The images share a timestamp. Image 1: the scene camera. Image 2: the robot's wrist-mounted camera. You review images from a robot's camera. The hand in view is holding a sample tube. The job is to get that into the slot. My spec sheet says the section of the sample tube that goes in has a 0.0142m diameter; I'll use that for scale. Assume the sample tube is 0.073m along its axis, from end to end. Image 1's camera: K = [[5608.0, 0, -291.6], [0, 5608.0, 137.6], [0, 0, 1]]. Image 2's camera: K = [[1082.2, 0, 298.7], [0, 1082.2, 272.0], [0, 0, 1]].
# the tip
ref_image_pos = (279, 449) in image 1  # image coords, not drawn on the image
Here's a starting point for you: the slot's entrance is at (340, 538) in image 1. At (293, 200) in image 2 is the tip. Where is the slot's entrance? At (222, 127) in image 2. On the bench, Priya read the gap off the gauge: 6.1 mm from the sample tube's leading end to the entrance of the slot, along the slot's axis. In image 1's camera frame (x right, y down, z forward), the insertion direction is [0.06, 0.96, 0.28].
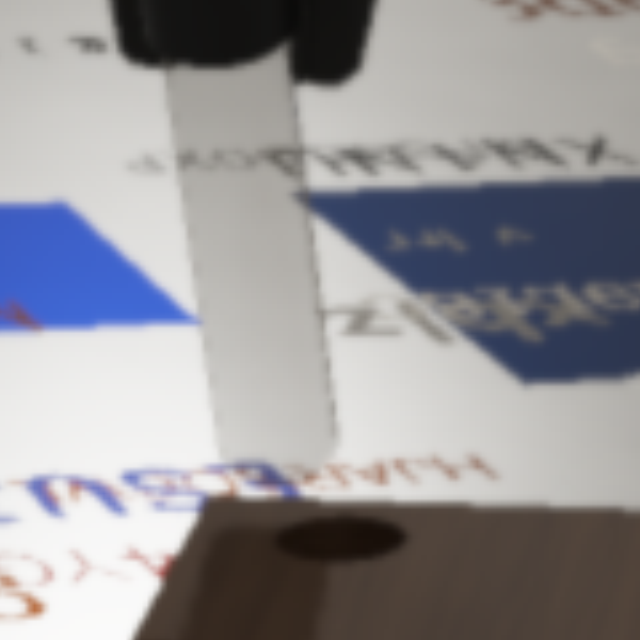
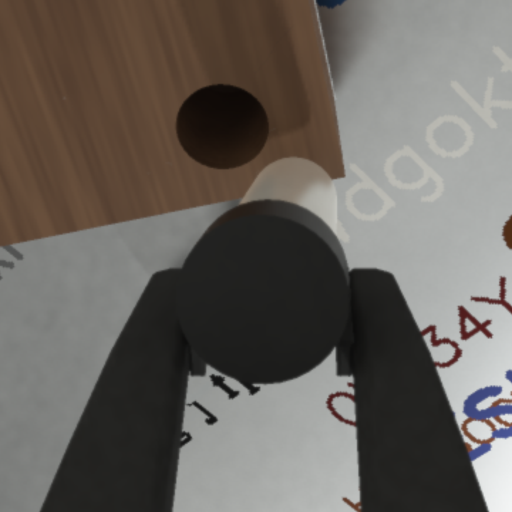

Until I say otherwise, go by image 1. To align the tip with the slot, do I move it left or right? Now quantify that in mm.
right, 7 mm
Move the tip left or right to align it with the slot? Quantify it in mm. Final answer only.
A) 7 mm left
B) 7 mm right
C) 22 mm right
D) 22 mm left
B
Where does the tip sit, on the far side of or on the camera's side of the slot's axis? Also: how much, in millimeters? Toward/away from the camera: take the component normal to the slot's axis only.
far side, 14 mm
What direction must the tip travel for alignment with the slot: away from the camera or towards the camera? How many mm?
towards, 14 mm
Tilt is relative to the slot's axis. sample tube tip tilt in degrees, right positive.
4
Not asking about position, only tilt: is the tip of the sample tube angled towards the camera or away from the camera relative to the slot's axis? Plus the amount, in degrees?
away, 21°
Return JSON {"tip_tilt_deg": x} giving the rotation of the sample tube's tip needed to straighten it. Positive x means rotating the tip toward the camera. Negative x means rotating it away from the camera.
{"tip_tilt_deg": 21}
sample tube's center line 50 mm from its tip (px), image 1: (233, 107)
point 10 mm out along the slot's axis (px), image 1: (338, 455)
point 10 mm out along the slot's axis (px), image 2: (220, 154)
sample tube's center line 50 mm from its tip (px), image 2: (275, 257)
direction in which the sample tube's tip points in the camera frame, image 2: [0.04, -0.20, 0.98]
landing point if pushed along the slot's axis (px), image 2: (292, 182)
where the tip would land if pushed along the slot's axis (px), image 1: (280, 498)
